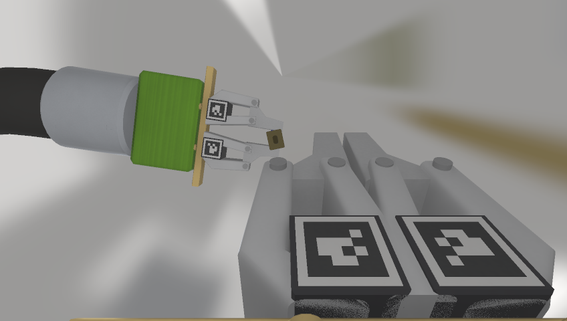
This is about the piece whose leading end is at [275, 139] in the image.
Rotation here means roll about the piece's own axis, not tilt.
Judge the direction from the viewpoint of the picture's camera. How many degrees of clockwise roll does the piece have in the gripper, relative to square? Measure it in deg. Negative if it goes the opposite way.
-20.5
